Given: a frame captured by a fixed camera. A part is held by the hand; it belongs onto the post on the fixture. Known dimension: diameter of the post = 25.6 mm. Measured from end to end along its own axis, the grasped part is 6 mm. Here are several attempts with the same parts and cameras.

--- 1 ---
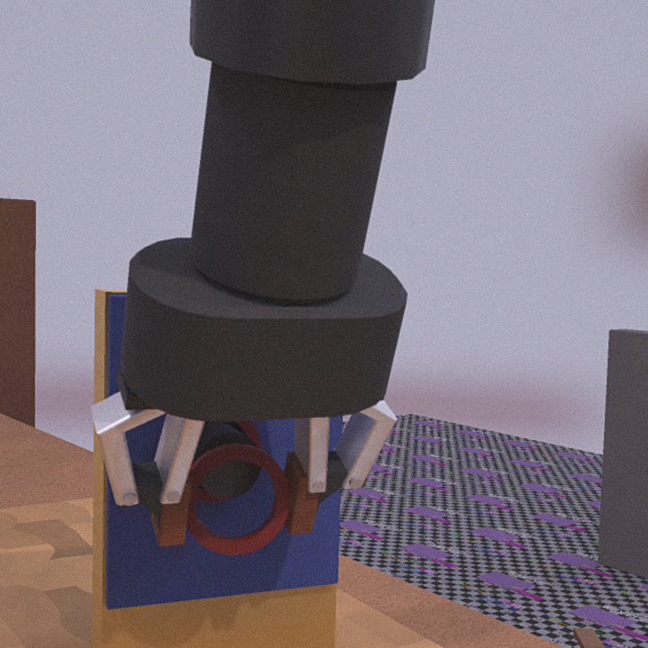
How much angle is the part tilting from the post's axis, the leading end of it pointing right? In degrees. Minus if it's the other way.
+8.0

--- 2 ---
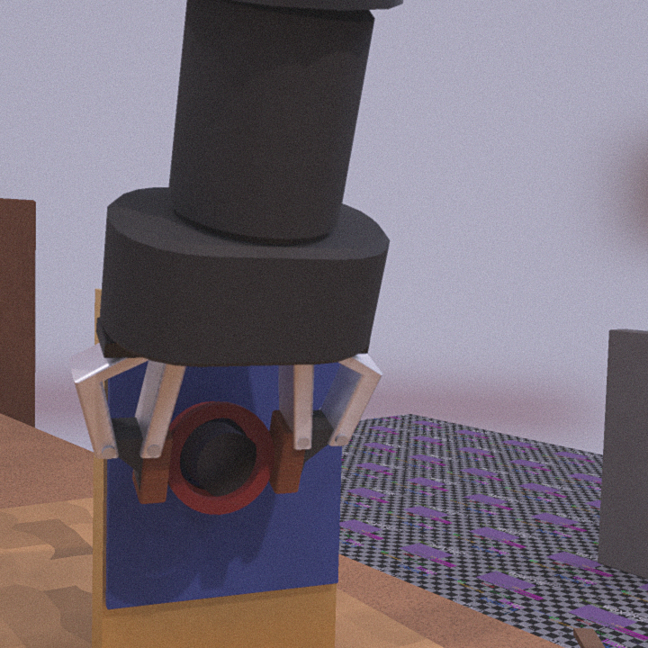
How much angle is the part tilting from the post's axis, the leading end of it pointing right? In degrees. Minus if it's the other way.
+0.2
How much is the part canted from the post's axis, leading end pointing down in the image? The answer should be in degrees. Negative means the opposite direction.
0.0

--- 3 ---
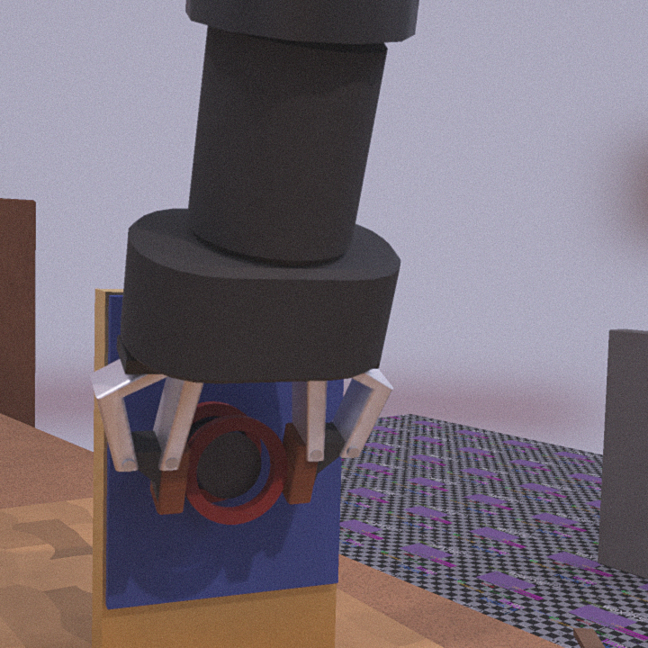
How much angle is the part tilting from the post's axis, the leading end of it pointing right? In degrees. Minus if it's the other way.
0.0
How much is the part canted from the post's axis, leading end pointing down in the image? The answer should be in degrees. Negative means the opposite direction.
0.0

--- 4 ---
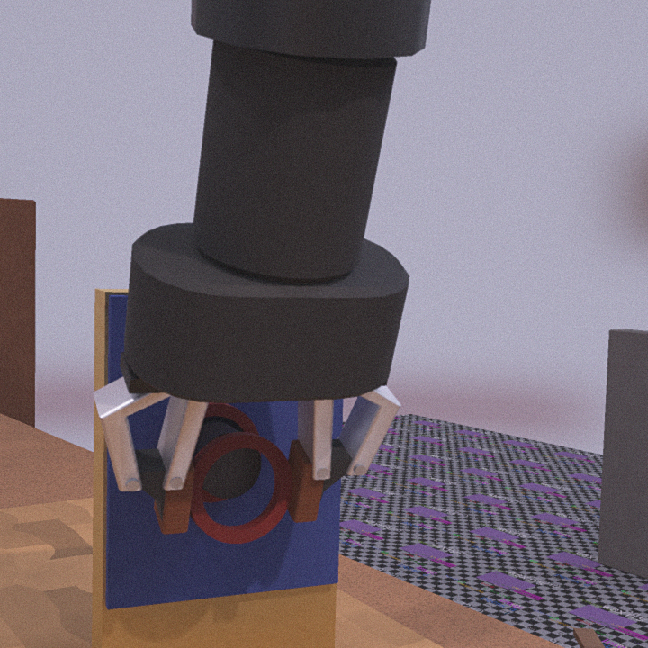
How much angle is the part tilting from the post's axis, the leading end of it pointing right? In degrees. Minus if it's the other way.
-3.0
